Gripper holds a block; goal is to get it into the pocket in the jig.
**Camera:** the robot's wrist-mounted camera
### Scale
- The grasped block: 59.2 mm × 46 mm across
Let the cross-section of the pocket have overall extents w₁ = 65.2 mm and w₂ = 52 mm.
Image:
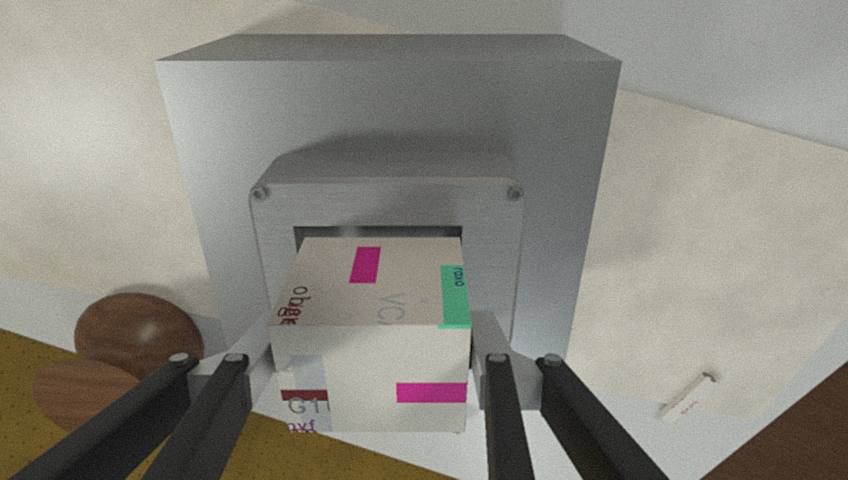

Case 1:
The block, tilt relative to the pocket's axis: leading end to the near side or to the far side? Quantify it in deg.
0°
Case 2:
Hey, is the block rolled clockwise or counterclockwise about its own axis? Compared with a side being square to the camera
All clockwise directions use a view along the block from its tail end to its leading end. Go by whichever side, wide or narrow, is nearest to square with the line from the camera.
Counterclockwise
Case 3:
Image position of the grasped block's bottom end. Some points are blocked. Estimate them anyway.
(384, 286)
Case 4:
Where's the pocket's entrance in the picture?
(380, 282)
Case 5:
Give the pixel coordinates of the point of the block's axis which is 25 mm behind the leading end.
(379, 326)
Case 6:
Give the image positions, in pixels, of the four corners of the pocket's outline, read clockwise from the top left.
(292, 225), (462, 225), (457, 331), (308, 331)
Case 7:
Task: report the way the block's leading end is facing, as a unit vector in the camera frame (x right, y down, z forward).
[0.00, -0.49, 0.87]
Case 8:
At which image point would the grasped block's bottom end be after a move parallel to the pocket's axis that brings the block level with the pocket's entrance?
(385, 282)
